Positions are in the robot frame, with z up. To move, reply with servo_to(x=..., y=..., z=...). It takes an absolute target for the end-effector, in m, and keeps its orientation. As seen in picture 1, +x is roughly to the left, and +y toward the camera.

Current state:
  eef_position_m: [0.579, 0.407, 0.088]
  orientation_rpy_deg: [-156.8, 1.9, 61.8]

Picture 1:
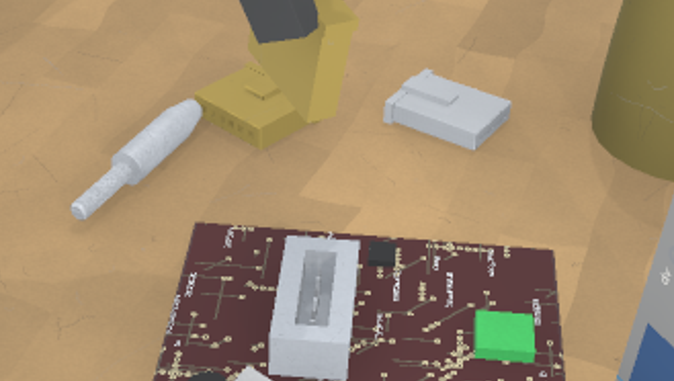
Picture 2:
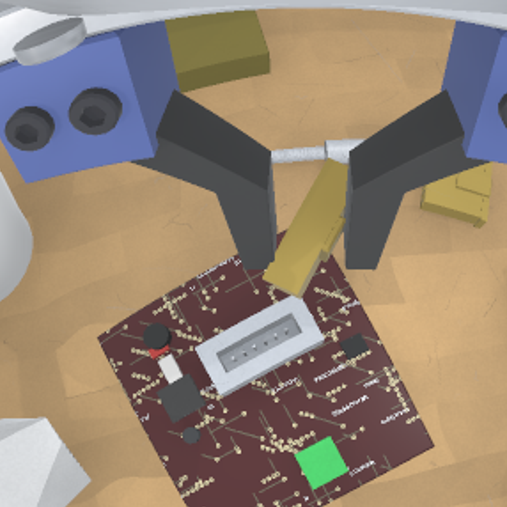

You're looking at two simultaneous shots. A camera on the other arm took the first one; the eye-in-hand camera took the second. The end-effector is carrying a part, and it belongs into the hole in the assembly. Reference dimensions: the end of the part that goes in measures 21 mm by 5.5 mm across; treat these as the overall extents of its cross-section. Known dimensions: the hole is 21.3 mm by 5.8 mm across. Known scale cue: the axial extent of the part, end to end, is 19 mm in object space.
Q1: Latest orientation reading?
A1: [-156.8, 1.9, 61.8]
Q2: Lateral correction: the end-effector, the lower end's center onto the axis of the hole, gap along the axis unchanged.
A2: servo_to(x=0.572, y=0.424, z=0.088)
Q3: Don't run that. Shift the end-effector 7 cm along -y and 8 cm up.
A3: servo_to(x=0.579, y=0.337, z=0.168)
